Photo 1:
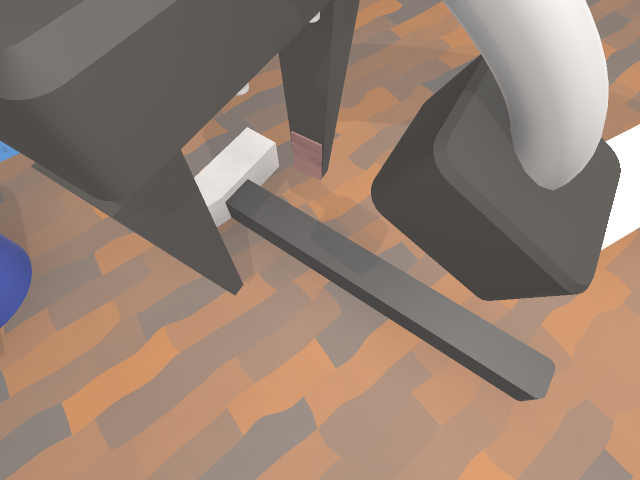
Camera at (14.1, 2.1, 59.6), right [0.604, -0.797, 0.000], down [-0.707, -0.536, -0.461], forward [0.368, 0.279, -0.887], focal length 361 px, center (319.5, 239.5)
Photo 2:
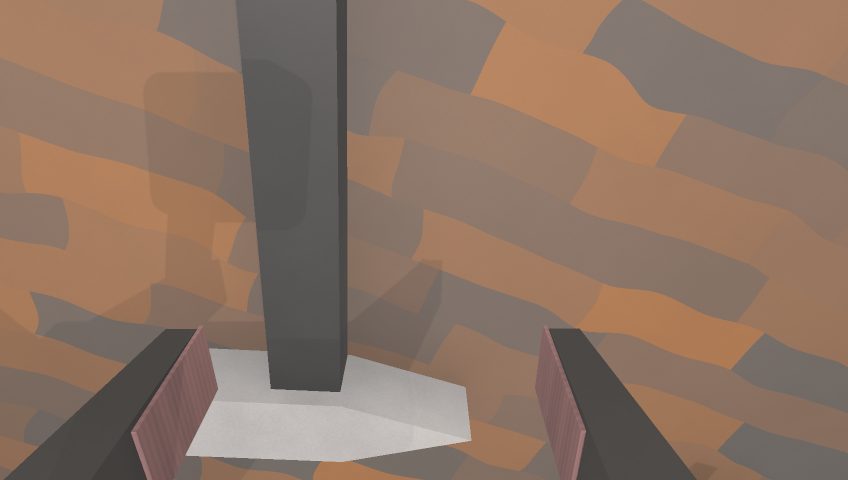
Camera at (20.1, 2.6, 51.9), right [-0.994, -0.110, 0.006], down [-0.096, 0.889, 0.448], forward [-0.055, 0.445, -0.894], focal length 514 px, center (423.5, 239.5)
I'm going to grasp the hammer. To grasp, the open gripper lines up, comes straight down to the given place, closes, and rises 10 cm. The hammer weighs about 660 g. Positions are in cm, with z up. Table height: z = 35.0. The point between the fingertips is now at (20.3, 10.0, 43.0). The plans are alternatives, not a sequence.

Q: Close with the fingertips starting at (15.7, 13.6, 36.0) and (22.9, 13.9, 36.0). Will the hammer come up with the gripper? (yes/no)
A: no

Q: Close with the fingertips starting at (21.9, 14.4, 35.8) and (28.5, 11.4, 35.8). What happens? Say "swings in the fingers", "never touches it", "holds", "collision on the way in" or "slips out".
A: collision on the way in

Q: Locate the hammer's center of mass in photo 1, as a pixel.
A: (243, 194)

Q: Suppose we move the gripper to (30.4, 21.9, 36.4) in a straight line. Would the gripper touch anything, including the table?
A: Yes.
